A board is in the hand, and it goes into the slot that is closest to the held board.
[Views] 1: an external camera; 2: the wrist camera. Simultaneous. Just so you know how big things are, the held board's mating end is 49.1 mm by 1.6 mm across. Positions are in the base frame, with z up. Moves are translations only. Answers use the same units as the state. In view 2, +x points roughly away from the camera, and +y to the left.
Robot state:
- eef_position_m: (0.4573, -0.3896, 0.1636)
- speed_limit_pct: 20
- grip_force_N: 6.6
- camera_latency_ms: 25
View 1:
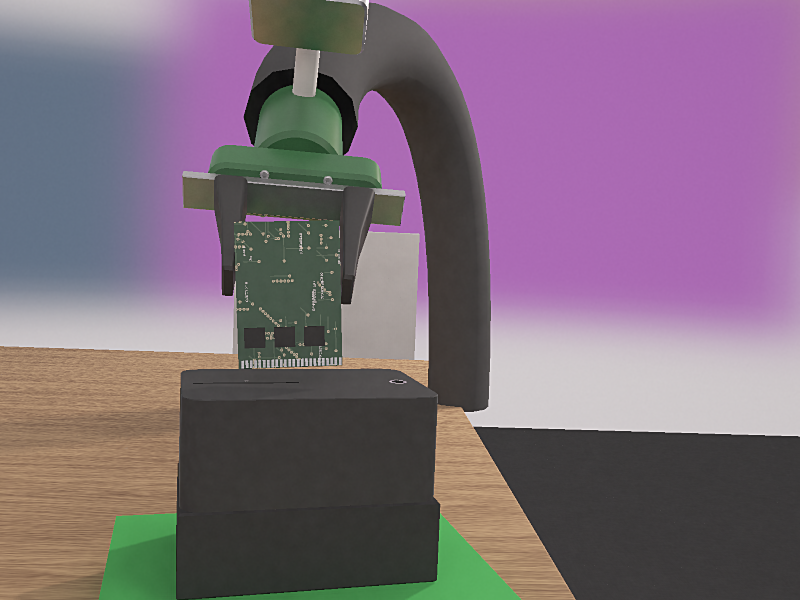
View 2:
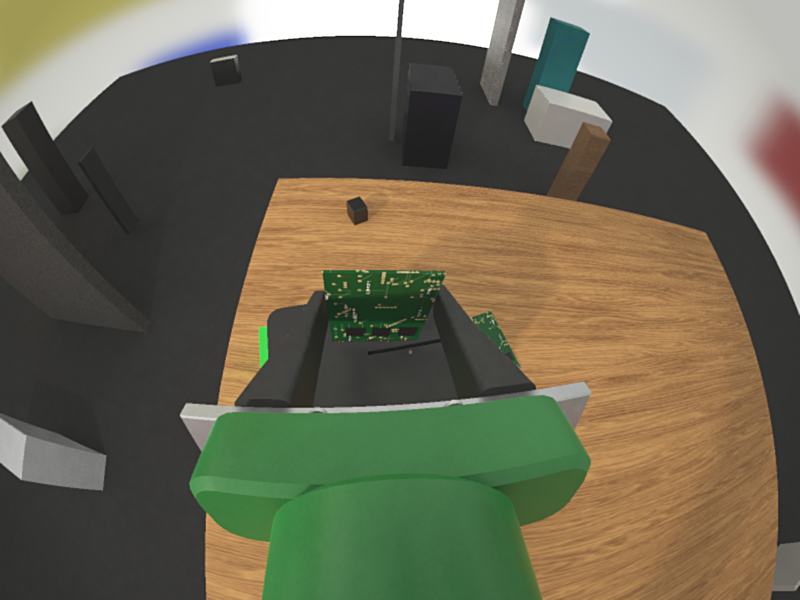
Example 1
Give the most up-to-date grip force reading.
6.6 N

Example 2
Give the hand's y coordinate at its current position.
-0.3896

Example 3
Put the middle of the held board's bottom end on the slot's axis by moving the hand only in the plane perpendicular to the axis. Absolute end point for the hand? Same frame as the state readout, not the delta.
(0.4587, -0.4101, 0.1636)
